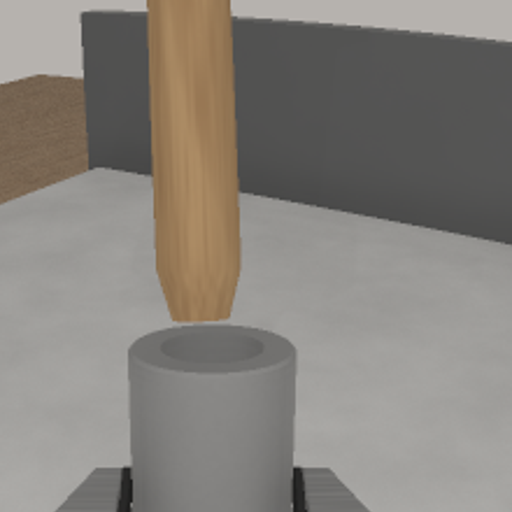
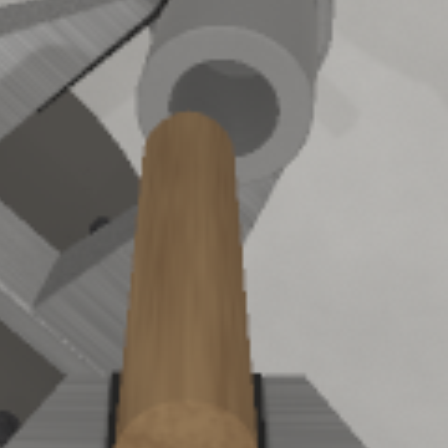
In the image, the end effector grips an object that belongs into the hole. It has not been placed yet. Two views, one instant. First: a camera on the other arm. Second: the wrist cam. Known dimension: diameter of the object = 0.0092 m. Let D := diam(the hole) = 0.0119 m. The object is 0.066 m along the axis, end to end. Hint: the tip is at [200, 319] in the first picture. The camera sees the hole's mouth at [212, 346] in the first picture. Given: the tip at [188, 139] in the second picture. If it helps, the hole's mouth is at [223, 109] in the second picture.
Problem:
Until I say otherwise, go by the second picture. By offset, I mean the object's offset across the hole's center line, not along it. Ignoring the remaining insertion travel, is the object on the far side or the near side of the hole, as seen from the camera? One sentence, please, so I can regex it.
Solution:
It is on the far side.
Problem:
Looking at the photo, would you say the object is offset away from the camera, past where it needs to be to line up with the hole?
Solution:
Yes
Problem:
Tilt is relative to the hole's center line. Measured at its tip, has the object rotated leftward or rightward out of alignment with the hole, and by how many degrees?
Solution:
Leftward, 4.3°
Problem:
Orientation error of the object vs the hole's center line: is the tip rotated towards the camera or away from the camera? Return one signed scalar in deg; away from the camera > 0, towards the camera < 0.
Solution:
10.5
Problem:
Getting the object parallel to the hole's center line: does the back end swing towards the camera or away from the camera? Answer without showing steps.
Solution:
Away
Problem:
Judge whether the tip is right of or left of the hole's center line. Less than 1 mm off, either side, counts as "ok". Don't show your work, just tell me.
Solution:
Left
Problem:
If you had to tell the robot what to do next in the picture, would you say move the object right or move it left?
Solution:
I'd say move it right.
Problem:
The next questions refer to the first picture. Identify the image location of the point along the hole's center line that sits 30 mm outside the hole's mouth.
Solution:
[212, 78]
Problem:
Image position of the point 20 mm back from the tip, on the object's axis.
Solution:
[193, 135]
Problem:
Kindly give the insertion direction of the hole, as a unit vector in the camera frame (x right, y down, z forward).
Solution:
[0.00, 0.97, 0.23]
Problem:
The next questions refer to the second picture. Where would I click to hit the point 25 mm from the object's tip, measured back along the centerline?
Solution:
[188, 227]
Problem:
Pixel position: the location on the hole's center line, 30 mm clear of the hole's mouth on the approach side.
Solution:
[193, 260]
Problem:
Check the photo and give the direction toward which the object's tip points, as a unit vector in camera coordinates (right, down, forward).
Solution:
[0.02, -0.25, 0.97]
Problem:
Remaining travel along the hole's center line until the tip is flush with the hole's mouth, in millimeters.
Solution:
4.2 mm
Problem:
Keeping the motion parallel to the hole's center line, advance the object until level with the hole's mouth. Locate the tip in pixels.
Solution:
[193, 121]
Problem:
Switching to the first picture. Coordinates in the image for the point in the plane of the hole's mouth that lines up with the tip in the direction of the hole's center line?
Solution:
[200, 356]
